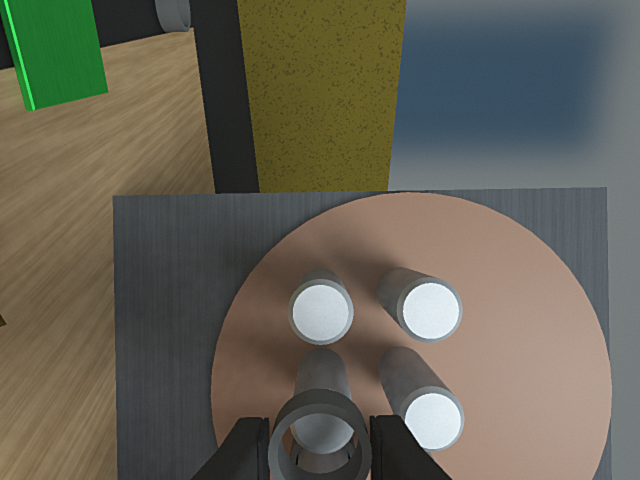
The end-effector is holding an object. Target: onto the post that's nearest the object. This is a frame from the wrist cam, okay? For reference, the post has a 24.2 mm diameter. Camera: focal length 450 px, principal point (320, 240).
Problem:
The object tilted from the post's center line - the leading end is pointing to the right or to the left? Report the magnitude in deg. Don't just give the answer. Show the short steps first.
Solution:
Leading end at (319, 435)
10 mm back along its center line: (319, 448)
If it were straight, that would be at (319, 448)
The difference has a component of 0.0 px to the left
At about 3.11 px/mm, that's 0.0 / 3.11 = 0.0 mm
Its rear end leans asin(0.0 / 10) = 0° that way
Answer: 0°
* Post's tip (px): (322, 423)
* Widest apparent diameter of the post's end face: 56 px
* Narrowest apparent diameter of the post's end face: 55 px
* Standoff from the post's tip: 8.4 mm
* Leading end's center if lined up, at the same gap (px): (322, 433)
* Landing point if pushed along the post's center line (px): (319, 425)
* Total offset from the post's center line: 1.2 mm
